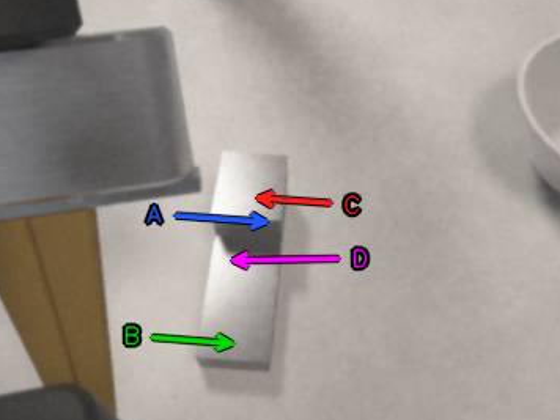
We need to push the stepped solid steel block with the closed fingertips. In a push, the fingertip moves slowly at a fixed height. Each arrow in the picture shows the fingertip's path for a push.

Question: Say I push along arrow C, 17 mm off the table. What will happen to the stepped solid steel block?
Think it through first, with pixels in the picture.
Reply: The push goes from (329, 203) to (259, 198).
In the picture, it goes mostly left.
The center of mass is at (248, 242).
The push's line passes above the center of mass.
Pushing left, above the center of mass, turns it counterclockwise.
Answer: It slides, and turns counterclockwise by about 20° (seen from above).
